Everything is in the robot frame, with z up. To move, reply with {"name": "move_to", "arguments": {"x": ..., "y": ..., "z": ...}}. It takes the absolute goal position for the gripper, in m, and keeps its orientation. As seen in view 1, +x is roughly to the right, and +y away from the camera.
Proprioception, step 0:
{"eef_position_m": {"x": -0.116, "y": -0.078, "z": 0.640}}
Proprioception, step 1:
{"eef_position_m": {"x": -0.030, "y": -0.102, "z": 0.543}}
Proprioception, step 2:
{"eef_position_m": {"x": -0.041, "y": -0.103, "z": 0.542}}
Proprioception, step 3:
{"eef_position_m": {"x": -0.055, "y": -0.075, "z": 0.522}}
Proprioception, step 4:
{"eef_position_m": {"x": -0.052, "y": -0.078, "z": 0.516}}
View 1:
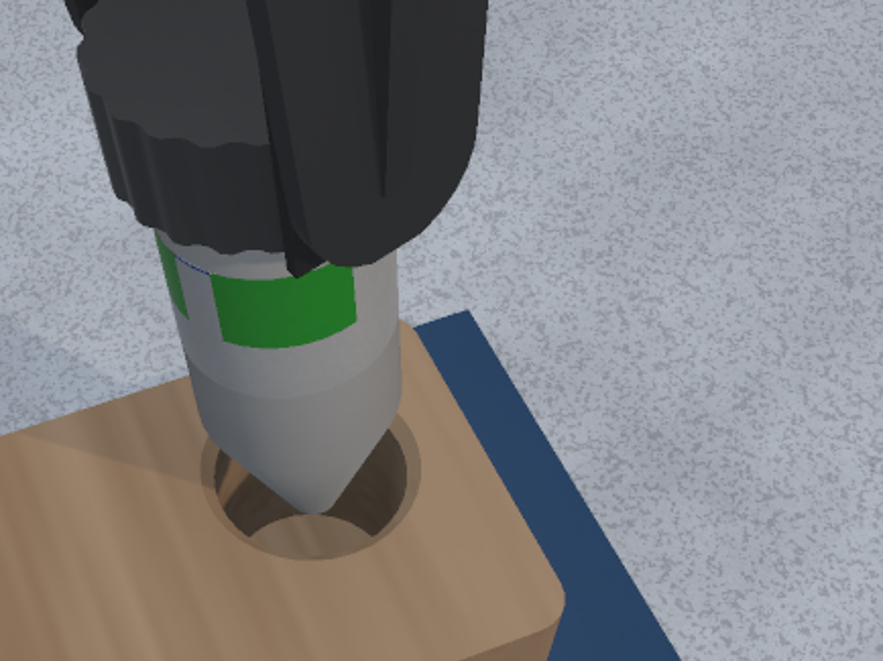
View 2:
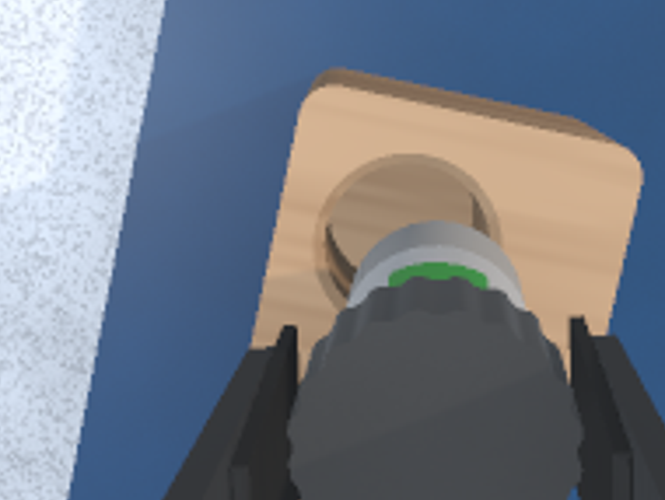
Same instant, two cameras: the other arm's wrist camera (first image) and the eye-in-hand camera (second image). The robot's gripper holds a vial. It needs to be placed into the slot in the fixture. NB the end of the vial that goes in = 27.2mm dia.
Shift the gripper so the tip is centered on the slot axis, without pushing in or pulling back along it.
{"name": "move_to", "arguments": {"x": -0.052, "y": -0.072, "z": 0.516}}

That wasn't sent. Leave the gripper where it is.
{"name": "move_to", "arguments": {"x": -0.052, "y": -0.078, "z": 0.516}}
